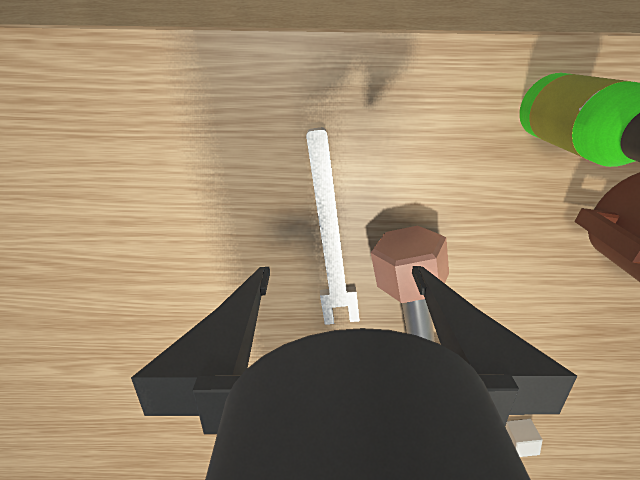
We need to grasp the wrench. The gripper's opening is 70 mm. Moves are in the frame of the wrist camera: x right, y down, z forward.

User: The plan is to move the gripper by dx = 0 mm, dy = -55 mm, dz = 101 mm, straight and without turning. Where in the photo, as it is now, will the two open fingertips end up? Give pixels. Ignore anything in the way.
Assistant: (287, 188) and (378, 187)

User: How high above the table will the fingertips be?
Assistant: 16 mm

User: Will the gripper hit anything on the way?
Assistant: No.
